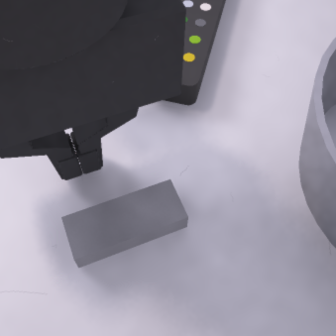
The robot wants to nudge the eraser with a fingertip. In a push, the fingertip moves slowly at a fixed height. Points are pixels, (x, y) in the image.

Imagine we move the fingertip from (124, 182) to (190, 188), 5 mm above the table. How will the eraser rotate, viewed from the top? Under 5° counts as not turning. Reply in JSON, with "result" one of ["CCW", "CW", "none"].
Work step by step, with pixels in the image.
In the image, it goes mostly right.
The center of mass is at (126, 222).
The push's line passes above the center of mass.
Pushing right, above the center of mass, turns it clockwise.
Answer: {"result": "CW"}
